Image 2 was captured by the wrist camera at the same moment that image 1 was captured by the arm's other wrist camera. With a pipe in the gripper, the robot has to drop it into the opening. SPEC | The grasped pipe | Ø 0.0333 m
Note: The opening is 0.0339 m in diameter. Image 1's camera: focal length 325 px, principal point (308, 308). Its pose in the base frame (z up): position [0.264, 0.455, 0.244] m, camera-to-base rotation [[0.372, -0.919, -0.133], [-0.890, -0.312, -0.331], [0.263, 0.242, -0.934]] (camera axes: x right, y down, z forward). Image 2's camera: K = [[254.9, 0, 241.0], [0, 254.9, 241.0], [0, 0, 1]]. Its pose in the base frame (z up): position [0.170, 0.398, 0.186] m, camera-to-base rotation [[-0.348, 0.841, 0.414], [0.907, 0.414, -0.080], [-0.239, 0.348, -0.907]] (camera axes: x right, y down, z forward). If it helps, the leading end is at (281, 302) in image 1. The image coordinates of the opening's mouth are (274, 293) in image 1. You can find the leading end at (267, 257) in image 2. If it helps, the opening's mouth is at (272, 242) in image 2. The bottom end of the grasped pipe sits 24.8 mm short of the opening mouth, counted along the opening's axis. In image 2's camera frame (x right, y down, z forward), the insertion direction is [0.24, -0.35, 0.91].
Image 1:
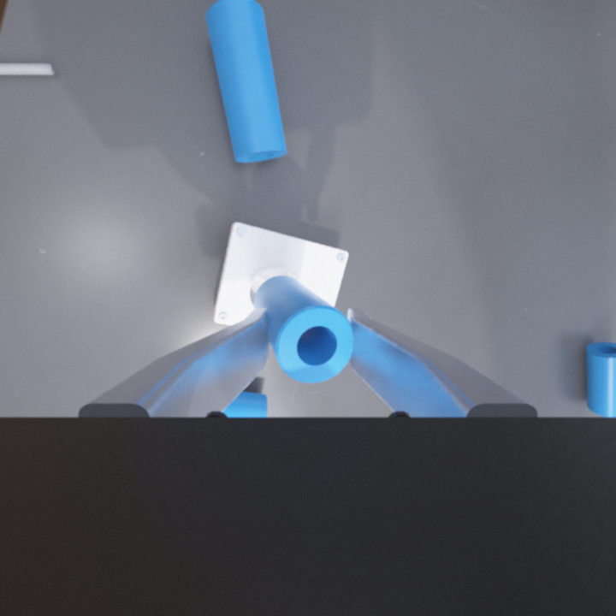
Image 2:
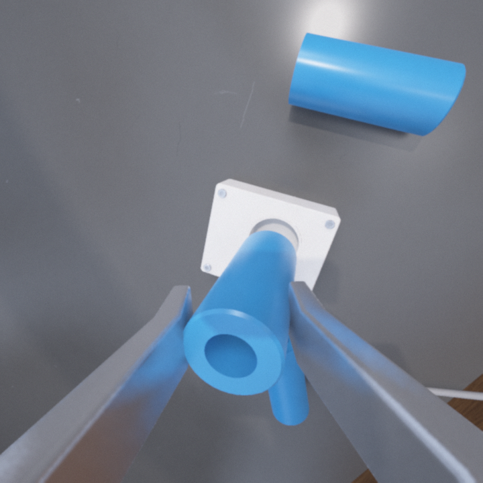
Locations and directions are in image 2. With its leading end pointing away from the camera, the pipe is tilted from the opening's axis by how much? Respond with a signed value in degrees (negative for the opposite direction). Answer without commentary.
+0.3
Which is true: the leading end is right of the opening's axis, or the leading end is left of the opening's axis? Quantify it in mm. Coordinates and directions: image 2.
0.0 mm
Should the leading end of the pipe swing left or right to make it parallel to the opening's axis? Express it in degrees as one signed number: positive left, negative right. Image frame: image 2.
+0.4
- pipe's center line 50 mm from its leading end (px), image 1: (301, 326)
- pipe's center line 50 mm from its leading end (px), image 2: (248, 307)
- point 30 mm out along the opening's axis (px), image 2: (266, 261)
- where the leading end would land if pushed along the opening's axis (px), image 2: (272, 242)
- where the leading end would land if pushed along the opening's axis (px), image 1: (274, 294)
